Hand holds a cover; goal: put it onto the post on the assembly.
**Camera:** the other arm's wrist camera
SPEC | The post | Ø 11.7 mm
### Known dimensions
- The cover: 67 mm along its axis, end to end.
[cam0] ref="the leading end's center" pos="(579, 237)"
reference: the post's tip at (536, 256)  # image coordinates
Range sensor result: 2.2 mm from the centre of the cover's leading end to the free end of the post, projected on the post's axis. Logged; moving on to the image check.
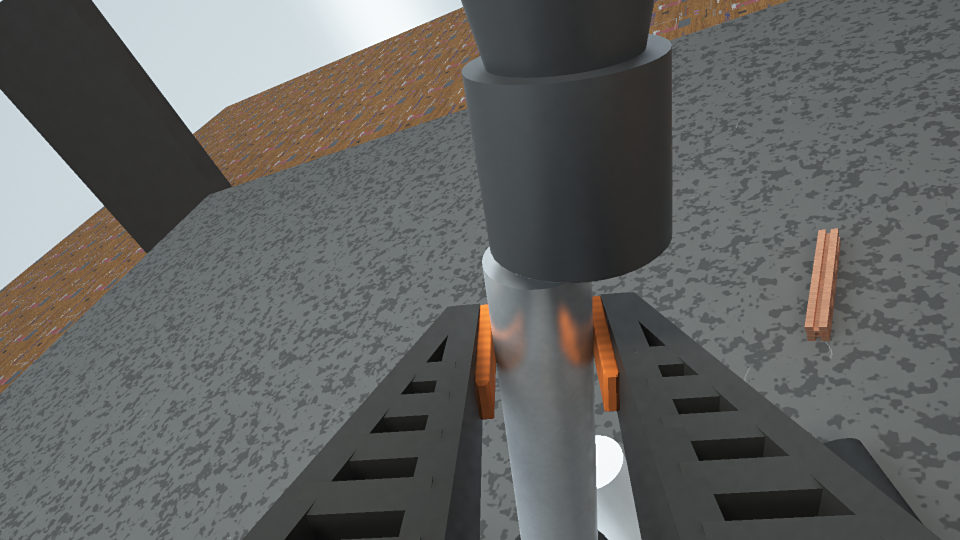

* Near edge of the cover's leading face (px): (584, 284)
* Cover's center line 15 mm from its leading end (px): (567, 94)
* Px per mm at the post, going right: 9.4
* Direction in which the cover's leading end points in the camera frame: [0.15, 0.86, 0.49]
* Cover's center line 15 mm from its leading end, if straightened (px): (574, 98)
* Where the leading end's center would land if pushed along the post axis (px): (579, 255)
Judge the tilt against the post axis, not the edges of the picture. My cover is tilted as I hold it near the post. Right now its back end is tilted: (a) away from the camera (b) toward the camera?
a
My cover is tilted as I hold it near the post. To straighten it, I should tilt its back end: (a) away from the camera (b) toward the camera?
b
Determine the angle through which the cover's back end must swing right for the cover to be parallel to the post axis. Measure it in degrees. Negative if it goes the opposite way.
2
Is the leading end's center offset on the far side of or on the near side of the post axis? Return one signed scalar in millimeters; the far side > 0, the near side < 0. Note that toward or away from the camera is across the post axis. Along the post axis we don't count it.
-0.2
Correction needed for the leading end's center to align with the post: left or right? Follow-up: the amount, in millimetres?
4.6 mm left
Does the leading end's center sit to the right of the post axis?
Yes
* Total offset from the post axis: 4.6 mm
